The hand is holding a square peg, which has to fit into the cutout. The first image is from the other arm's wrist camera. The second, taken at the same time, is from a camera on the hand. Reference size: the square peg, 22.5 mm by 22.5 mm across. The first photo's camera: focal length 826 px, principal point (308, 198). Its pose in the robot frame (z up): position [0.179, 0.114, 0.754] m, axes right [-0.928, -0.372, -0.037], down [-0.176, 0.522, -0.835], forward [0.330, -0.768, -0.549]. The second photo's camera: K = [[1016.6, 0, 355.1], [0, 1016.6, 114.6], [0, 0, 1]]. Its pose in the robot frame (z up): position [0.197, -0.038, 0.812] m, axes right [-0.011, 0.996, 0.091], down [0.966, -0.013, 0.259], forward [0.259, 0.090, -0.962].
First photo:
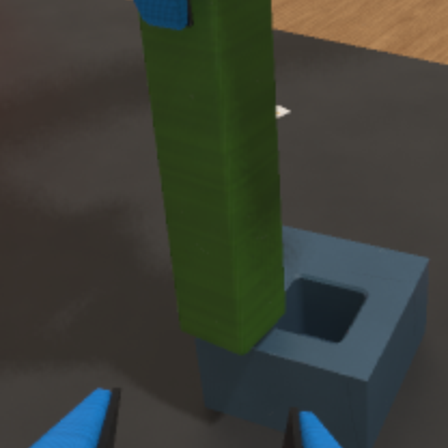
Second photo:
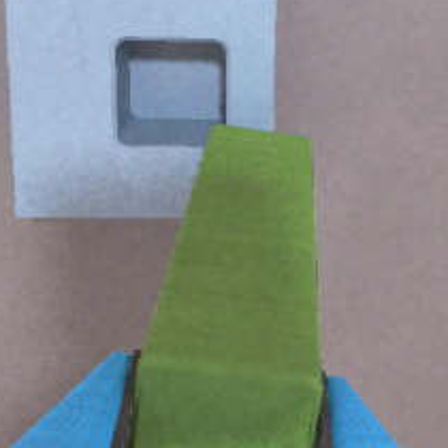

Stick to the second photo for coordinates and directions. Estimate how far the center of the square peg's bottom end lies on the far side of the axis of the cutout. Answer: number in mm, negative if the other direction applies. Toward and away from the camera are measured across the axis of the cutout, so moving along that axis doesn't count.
+15

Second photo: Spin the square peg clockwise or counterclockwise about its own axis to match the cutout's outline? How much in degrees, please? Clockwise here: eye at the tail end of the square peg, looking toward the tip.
8° counterclockwise

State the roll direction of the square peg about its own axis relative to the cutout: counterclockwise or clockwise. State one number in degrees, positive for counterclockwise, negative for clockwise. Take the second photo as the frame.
-8

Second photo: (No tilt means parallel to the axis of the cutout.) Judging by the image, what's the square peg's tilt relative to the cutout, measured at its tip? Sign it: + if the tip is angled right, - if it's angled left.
2°

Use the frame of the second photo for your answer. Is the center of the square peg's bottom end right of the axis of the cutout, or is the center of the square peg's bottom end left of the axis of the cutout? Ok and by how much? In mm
21 mm right

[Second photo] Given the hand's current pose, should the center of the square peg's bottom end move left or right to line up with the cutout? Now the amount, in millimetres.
21 mm left
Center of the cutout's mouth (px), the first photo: (316, 306)
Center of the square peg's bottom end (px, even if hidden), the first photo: (233, 322)
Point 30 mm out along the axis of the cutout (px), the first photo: (312, 224)
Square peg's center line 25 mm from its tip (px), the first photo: (227, 250)
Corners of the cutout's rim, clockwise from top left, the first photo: (296, 274), (368, 291), (338, 343), (262, 322)
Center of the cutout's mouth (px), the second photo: (171, 95)
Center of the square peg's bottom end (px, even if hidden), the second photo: (255, 177)
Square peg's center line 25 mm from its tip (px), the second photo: (250, 217)
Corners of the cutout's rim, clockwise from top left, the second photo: (114, 40), (226, 43), (225, 148), (116, 147)
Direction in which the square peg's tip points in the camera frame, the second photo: [-0.05, -0.26, 0.96]
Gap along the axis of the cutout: 4 mm
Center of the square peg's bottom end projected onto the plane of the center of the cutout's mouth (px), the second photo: (255, 171)
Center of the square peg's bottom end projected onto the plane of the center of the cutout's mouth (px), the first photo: (235, 332)
